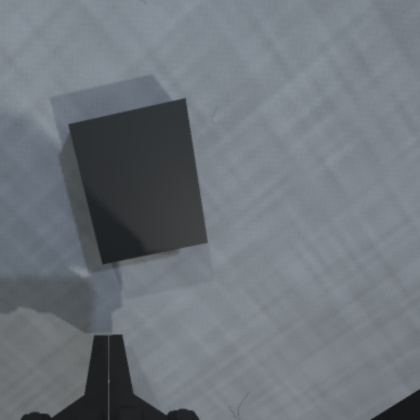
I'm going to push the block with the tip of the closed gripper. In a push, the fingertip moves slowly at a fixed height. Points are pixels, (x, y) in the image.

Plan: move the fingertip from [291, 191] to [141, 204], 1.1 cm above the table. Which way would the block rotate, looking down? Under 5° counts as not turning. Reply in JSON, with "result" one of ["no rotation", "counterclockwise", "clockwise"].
{"result": "clockwise"}
